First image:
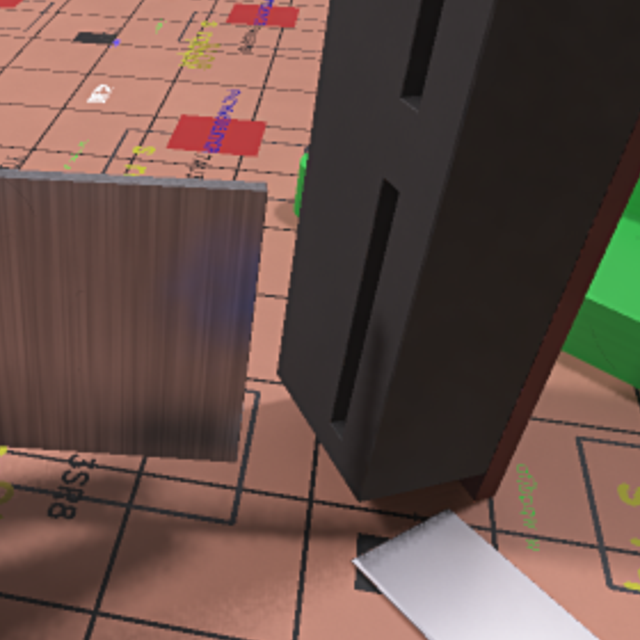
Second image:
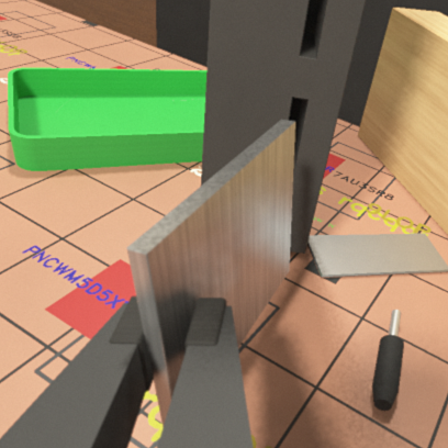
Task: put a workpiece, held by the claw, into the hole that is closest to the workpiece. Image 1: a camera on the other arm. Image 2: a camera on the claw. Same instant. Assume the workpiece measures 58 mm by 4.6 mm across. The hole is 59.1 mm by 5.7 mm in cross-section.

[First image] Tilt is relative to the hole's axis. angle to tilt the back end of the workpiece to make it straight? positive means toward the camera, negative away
+16°
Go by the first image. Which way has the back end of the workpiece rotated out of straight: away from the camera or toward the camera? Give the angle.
Away from the camera, 16°
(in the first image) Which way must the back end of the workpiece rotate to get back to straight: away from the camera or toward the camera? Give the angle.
Toward the camera, 16°
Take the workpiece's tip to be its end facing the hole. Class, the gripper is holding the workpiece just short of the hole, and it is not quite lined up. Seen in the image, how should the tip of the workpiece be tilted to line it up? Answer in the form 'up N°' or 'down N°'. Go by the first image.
up 14°
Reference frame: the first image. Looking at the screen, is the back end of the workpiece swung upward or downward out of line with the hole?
upward
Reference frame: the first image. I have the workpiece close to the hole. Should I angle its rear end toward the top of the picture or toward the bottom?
Bottom
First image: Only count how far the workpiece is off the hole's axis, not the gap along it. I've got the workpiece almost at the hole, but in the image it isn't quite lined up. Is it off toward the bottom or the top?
top
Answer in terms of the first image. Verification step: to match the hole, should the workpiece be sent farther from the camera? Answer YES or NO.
YES
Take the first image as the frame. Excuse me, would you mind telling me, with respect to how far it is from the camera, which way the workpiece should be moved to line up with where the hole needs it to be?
Farther from the camera
